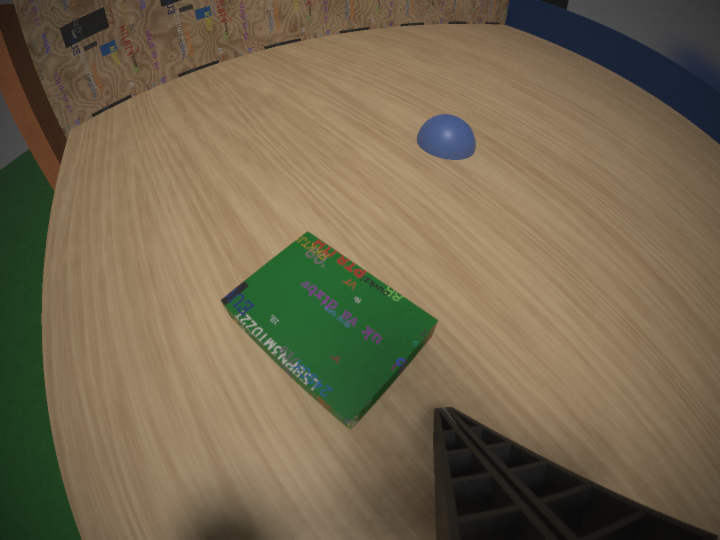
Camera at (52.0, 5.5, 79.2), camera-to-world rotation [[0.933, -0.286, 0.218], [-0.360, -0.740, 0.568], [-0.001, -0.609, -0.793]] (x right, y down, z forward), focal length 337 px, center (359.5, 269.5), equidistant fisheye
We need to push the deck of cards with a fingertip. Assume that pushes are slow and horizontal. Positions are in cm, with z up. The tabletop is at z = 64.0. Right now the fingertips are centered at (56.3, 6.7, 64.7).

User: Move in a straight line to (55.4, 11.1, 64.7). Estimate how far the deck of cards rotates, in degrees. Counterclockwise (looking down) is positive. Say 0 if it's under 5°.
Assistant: 9

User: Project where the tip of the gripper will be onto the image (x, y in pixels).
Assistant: (385, 349)

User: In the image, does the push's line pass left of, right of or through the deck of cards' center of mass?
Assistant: Right of it
